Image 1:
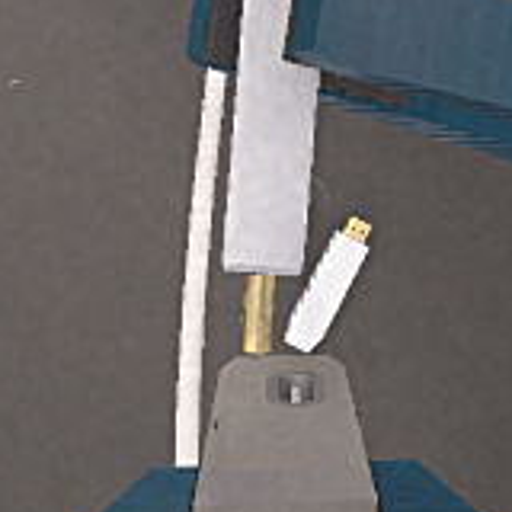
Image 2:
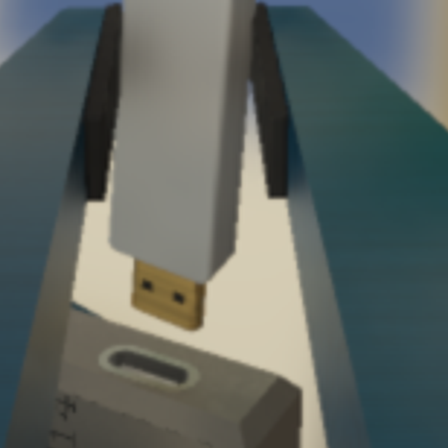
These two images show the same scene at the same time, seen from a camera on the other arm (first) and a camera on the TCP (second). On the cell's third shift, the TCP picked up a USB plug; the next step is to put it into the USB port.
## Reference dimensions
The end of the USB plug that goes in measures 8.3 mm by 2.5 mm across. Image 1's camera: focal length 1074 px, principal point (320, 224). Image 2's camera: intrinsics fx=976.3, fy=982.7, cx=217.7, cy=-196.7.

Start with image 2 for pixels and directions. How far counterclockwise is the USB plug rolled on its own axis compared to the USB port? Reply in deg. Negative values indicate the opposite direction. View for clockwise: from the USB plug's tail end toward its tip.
+1.7
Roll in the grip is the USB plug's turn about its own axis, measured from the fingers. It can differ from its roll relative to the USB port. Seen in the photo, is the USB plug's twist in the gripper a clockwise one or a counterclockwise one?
It's a clockwise twist.
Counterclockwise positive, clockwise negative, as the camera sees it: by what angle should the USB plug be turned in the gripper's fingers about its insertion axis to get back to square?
28.8°
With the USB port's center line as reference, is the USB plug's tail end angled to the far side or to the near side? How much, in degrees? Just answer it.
8.3° to the near side
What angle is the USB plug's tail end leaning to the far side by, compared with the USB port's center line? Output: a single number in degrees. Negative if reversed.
-8.3
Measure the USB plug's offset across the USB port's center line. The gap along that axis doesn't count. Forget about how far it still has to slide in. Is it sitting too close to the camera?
No
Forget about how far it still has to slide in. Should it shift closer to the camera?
Yes
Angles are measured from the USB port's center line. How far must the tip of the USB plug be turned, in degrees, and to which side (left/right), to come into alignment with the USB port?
2.4 degrees, right
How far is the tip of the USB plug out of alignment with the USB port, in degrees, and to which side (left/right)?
2.4 degrees, left
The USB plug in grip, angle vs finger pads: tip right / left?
Left
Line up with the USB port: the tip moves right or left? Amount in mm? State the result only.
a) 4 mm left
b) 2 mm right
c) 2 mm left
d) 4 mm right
c
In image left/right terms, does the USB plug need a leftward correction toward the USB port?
Yes
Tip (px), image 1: (254, 349)
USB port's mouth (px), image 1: (295, 388)
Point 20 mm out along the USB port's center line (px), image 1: (291, 161)
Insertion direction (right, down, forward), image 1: [0.02, 0.99, 0.12]
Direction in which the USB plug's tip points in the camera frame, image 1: [-0.08, 1.00, 0.01]
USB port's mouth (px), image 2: (148, 367)
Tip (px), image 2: (166, 315)
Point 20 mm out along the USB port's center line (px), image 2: (153, 165)
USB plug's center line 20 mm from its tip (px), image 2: (180, 130)
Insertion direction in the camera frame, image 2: [-0.03, 1.00, -0.02]
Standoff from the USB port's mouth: 4 mm
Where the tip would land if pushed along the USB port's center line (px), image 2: (165, 350)
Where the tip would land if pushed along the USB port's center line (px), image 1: (255, 389)
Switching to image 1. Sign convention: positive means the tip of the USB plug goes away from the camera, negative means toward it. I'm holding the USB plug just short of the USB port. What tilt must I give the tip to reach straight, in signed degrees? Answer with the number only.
6.4
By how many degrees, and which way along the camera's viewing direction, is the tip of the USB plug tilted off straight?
6.4° toward the camera
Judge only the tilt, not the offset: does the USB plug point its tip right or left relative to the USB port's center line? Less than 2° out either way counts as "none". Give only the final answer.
Left
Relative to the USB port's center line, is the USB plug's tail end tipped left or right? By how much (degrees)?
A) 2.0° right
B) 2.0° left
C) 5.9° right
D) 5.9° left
C
